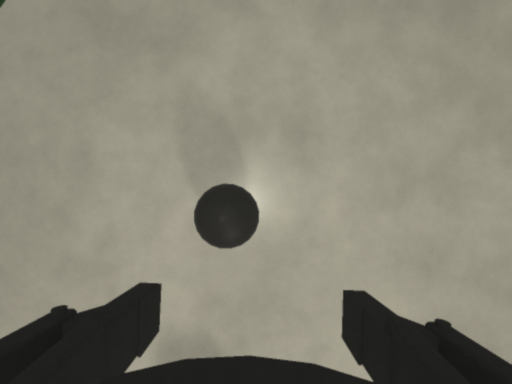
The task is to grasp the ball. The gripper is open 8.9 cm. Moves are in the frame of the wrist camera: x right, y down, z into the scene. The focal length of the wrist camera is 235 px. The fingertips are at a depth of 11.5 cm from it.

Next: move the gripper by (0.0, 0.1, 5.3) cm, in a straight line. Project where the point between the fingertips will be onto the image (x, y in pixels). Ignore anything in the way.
(252, 274)

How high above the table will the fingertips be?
4.4 cm

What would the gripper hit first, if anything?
Nothing

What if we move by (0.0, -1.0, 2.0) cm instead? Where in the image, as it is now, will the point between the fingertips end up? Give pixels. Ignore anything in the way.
(252, 274)

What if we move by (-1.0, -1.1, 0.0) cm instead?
(231, 287)
